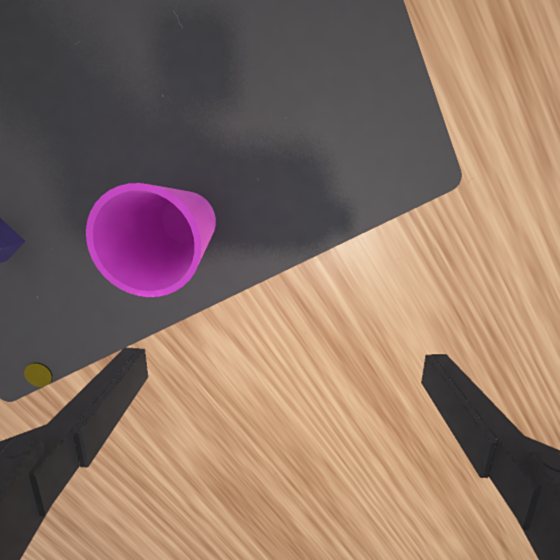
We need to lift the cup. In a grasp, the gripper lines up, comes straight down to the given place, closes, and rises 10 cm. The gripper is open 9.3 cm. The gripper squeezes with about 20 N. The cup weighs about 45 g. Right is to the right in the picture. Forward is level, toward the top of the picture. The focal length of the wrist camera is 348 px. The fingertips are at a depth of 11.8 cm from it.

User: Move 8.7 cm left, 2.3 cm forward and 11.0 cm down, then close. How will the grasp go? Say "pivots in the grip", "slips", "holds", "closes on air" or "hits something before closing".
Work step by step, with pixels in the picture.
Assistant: Open fingertips: (72, 235) and (220, 237)
Their height above the table: 5.0 cm
Way in: clear.
The fingers overlap it by 3.4 cm from their tips.
Width at the pads: 5.9 cm
Once gripped, the pads press on it head-on.
Weight: about 45 g
Center of mass: (170, 229), 0.3 cm horizontally from the middle of where it's gripped
The pads can hold that.
Answer: holds

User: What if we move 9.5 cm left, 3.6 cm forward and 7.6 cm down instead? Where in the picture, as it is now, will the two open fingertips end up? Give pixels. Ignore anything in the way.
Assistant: (12, 221) and (190, 224)

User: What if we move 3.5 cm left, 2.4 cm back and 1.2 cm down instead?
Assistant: (78, 399) and (314, 404)

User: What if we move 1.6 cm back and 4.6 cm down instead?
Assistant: (187, 342) and (382, 345)

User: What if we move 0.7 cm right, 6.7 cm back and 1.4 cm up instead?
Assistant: (174, 547) and (434, 554)

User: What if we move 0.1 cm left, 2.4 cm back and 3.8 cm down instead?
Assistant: (182, 364) and (382, 368)

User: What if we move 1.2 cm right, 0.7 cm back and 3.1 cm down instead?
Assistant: (204, 339) and (422, 344)

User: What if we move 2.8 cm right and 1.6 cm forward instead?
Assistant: (227, 320) and (517, 326)

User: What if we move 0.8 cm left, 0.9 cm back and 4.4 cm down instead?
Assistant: (169, 328) and (367, 332)
